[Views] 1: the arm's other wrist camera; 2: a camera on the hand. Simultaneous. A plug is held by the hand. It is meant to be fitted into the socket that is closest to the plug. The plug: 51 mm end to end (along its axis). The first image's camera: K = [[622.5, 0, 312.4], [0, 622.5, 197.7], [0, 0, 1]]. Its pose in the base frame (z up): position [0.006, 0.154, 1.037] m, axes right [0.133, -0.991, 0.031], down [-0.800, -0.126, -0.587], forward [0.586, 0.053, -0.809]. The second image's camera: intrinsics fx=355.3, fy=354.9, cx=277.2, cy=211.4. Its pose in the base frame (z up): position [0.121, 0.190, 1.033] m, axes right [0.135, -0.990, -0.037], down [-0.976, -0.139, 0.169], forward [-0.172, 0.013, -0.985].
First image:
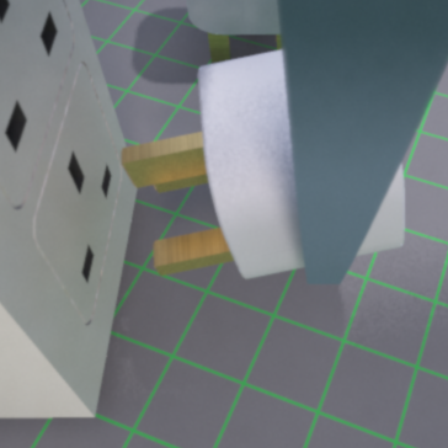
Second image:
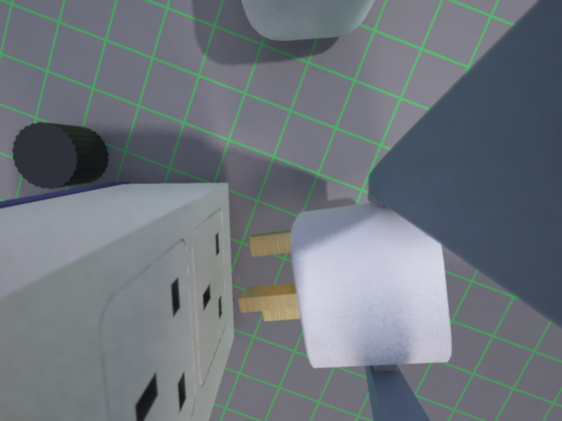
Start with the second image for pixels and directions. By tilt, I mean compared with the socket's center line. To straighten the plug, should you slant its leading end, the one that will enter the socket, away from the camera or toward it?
toward

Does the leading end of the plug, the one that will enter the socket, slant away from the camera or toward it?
away

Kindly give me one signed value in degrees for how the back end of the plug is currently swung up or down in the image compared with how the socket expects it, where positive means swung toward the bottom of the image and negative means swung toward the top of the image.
-5.1°

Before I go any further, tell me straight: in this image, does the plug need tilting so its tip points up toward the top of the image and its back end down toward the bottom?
Yes

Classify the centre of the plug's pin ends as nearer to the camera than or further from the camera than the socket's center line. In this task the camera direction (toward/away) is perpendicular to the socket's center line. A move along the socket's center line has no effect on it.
Nearer

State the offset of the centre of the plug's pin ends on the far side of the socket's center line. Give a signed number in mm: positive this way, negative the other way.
-1.6
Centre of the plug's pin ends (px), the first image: (140,191)
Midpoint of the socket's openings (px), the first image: (86,195)
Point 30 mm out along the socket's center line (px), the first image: (230,195)
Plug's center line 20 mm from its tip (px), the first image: (234,171)
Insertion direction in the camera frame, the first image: [-1.00, 0.00, -0.04]
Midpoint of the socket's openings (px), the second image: (212,286)
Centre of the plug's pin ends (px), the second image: (249,289)
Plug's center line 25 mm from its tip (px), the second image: (332,281)
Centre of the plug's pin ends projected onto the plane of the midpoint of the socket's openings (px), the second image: (211,289)
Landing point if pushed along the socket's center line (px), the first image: (84,190)
